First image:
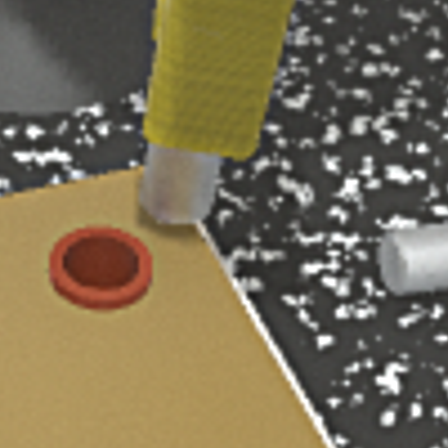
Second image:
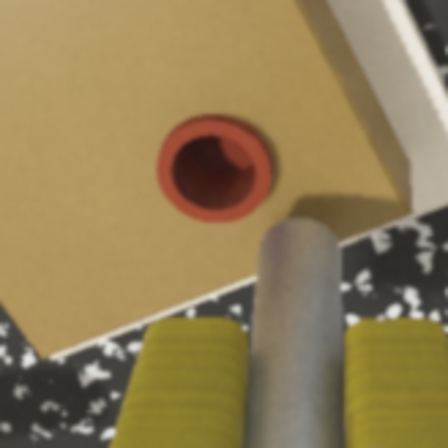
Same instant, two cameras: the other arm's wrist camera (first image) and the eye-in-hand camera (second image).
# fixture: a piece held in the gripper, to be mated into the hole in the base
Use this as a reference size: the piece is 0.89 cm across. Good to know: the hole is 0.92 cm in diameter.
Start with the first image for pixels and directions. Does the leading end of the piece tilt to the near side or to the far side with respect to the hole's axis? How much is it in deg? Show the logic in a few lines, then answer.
Leading end at [174, 203]
10 mm back along its center line: [187, 140]
If it were straight, that would be at [182, 141]
The difference has a component of 2.4 px to the far side
At about 5.5 px/mm, that's 2.4 / 5.5 = 0.4 mm
Its rear end leans asin(0.4 / 10) = 2° that way, so its leading end points to the near side
So: Near side, 2°

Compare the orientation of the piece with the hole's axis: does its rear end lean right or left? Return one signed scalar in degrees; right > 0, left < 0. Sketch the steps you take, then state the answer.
Leading end at [174, 203]
10 mm back along its center line: [187, 140]
If it were straight, that would be at [182, 141]
The difference has a component of 5.5 px right
At about 8.45 px/mm, that's 5.5 / 8.45 = 0.7 mm
Its rear end leans asin(0.7 / 10) = 4° that way, so its leading end points left
So: +4

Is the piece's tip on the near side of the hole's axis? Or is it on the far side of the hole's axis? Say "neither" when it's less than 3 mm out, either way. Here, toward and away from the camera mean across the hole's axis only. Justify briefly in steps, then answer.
The first image: leading end at [174, 203], hole at [101, 262]
The second image: leading end at [299, 249], hole at [213, 173]
Let g be the gap along the axis, d the offset away from the first image's camera, and s the offset to the right in the first image
s ≈ 8.0 mm
In the first image it looks 8.0 mm out along the axis: 0.71 g + 0.71 d - 0.02 s = 8.0
In the second image it looks 11.2 mm across the axis (right is positive): 0.96 d + 0.27 s = 11.2
Solving: g = 2.1 mm, d = 9.4 mm
So: Far side
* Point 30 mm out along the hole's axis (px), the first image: [118, 63]
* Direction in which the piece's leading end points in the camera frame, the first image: [-0.08, 0.75, 0.66]
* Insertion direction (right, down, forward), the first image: [-0.01, 0.73, 0.69]
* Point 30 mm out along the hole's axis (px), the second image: [169, 337]
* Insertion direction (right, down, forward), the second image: [0.04, -0.52, 0.85]
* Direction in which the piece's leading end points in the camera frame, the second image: [0.00, -0.57, 0.82]
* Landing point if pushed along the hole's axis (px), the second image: [300, 239]
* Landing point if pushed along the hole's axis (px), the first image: [172, 216]

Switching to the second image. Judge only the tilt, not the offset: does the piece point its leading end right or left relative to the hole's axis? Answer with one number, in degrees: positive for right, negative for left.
-3

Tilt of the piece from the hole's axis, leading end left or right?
Left

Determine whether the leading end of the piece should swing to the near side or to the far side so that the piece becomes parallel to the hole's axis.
Far side

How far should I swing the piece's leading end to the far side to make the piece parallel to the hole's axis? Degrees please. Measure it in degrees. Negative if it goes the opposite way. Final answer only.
+3
